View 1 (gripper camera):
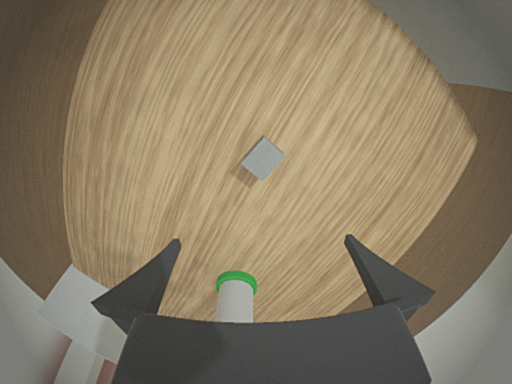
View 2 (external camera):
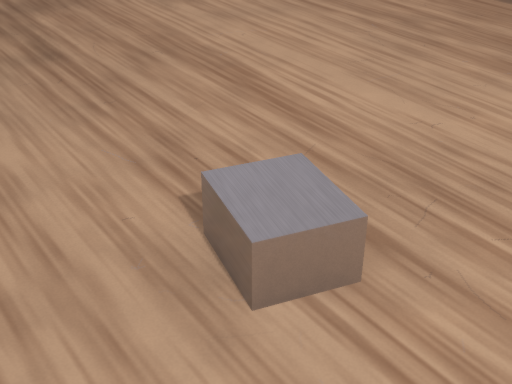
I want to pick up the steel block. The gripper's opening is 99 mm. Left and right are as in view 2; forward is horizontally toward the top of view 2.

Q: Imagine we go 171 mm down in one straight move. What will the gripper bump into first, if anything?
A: Nothing
